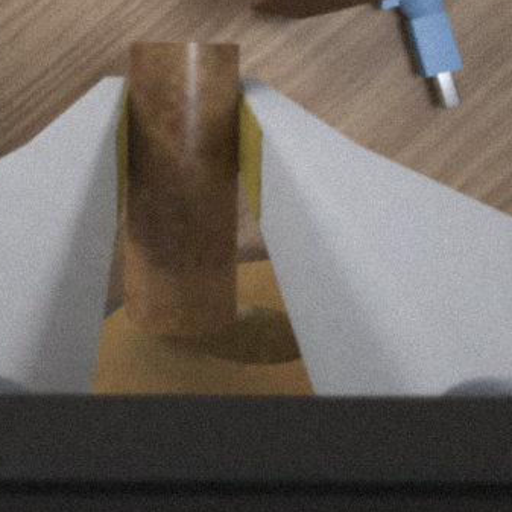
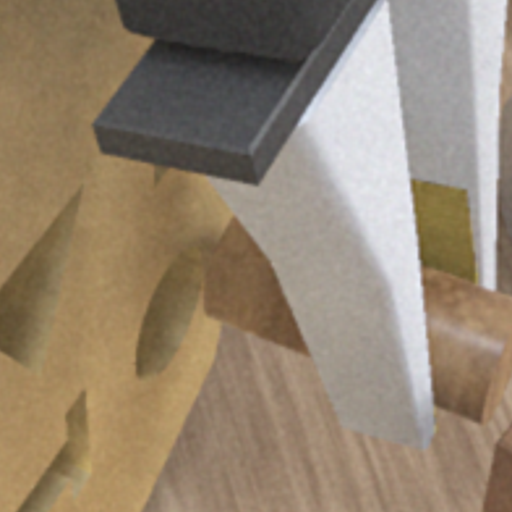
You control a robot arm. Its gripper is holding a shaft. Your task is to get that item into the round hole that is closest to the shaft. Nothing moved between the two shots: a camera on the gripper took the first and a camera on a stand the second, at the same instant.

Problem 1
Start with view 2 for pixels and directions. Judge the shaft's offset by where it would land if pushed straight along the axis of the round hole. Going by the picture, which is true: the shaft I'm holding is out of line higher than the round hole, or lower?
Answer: higher
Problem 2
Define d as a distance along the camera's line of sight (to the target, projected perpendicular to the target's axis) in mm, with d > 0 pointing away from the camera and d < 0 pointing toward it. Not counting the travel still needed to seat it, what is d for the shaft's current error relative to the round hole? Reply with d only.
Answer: 6.0
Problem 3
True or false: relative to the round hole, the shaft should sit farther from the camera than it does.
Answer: False
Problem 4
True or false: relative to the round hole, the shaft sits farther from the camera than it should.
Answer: True
